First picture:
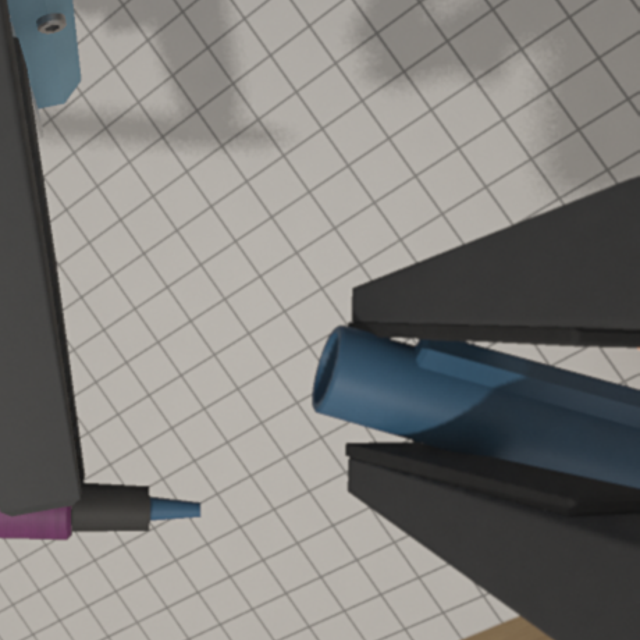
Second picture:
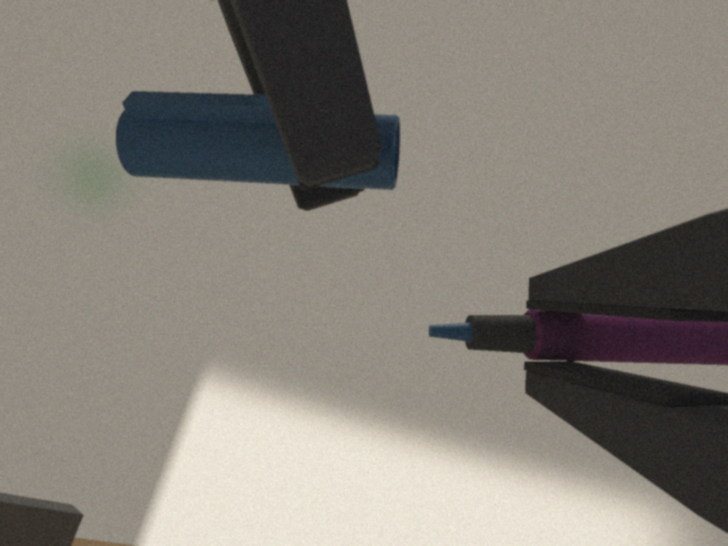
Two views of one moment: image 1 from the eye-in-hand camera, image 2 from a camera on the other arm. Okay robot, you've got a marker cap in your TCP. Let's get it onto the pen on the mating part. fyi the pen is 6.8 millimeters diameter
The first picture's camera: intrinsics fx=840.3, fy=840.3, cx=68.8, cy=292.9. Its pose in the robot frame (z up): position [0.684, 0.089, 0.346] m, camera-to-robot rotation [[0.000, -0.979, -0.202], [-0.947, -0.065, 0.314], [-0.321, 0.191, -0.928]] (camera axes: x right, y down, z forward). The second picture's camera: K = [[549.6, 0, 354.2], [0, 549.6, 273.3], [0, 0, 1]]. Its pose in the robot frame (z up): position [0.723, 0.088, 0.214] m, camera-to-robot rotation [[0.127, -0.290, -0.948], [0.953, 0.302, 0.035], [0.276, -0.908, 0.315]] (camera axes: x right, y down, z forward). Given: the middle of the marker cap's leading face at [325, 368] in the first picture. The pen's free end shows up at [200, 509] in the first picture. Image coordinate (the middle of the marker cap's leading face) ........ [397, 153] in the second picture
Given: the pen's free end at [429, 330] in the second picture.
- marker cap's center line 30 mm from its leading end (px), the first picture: [607, 447]
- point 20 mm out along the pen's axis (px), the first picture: [347, 513]
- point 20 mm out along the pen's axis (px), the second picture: [314, 327]
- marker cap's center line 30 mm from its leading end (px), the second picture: [188, 144]
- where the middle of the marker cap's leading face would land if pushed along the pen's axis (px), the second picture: [474, 158]
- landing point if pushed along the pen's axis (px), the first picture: [225, 366]
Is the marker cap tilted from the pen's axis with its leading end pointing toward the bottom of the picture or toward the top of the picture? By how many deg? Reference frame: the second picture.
down, 1°
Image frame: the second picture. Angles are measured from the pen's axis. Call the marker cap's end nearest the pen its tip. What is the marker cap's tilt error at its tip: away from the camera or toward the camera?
The tip is off by 15° toward the camera.
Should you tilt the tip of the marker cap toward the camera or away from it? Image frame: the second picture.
away
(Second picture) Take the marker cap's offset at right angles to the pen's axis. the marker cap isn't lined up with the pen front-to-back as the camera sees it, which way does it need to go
back, away from the camera
